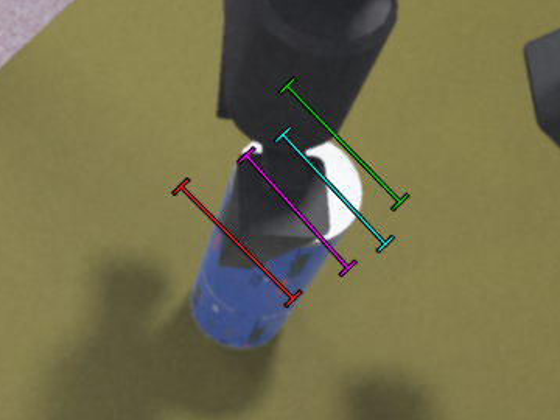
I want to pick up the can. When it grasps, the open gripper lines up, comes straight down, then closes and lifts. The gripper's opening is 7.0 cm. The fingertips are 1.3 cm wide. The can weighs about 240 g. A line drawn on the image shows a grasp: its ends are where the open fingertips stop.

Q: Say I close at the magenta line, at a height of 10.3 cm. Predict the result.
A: It's held firmly, and lifts cleanly.
